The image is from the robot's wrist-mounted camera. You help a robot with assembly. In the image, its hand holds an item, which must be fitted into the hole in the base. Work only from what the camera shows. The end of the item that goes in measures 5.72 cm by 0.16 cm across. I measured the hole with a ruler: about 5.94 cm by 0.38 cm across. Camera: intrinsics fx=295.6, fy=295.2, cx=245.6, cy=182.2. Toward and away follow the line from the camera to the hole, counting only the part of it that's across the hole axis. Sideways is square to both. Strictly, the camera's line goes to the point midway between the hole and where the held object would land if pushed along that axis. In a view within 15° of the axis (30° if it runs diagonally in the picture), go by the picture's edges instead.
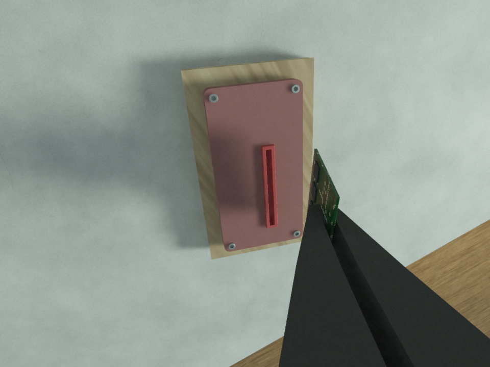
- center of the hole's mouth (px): [270, 189]
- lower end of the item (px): [310, 188]
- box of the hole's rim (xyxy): [265, 149, 274, 225]
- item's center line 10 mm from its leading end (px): [313, 196]
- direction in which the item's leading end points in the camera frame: [0.01, -0.52, 0.85]
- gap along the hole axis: 16.5 mm
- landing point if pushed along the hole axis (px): [301, 178]
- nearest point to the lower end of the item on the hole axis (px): [277, 200]
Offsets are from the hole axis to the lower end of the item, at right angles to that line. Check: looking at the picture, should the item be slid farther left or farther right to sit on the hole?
Farther left
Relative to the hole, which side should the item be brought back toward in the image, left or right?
Left
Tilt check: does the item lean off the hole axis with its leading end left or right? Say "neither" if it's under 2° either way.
right
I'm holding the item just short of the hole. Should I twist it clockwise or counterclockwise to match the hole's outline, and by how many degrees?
Counterclockwise, 3 degrees.
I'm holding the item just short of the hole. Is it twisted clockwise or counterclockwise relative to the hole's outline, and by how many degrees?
Clockwise, 3 degrees.
